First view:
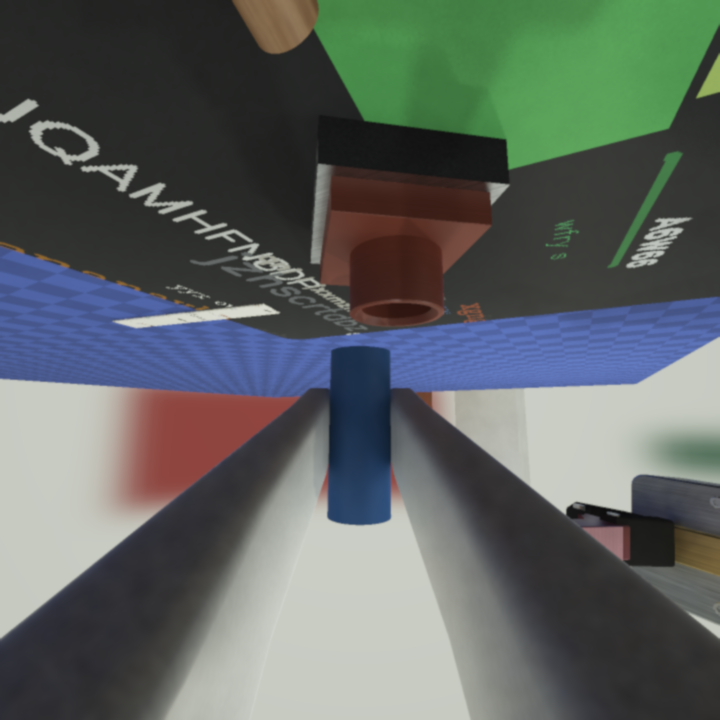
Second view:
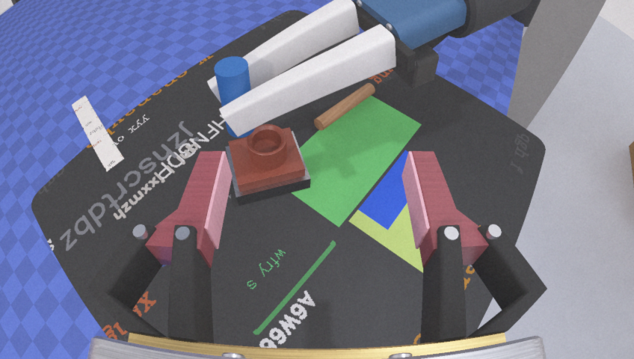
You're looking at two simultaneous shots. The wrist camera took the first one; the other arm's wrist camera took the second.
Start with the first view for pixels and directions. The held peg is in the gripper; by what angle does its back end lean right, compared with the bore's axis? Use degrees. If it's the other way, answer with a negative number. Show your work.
Tip at (360, 351)
50 mm back along its center line: (359, 509)
If it were straight, that would be at (360, 509)
The difference has a component of 1.4 px left
At about 3.2 px/mm, that's 1.4 / 3.2 = 0.4 mm
Its back end leans asin(0.4 / 50) = 0° that way
=> 0

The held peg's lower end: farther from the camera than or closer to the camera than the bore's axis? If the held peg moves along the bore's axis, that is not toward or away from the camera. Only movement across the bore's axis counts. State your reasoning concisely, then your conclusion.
The first view: tip at (360, 351), bore at (396, 315)
The second view: tip at (241, 126), bore at (266, 138)
Let g be the gap along the axis, d the offset away from the first view's camera, and s the offset to the right in the first view
s ≈ -11.4 mm
In the first view it looks 11.7 mm out along the axis: 0.96 g + 0.27 d + 0.01 s = 11.7
In the second view it looks -16.3 mm across the axis (right is positive): -0.94 d + 0.34 s = -16.3
Solving: g = 8.6 mm, d = 13.2 mm
=> Farther

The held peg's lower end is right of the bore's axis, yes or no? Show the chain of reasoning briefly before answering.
Tip at (360, 351), bore at (396, 315)
Gap along the axis ≈ 8.7 mm
Pushed straight in, it lands at (360, 326)
Its miss has a component of 35.7 px left
Scale that way ≈ 3.14 px/mm
Offset = 35.7 / 3.14 = 11.4 mm
=> No

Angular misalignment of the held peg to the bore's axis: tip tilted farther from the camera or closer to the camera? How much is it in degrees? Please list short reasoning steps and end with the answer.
Tip at (360, 351)
50 mm back along its center line: (359, 509)
If it were straight, that would be at (360, 509)
The difference has a component of 0.5 px closer to the camera
At about 0.81 px/mm, that's 0.5 / 0.81 = 0.6 mm
Its back end leans asin(0.6 / 50) = 1° that way, so its tip points farther from the camera
=> 1° farther

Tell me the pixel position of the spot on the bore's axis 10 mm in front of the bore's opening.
(396, 348)

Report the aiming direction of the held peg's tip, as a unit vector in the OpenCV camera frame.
[0.01, -0.99, 0.17]

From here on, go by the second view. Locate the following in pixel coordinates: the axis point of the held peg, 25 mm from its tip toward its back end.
(236, 100)

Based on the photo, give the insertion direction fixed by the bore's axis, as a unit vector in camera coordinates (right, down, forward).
[-0.05, 0.54, 0.84]

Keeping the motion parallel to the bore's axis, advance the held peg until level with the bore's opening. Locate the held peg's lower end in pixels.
(242, 134)

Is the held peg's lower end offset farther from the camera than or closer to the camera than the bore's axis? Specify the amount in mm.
7.1 mm farther

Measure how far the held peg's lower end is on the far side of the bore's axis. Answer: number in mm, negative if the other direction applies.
7.1
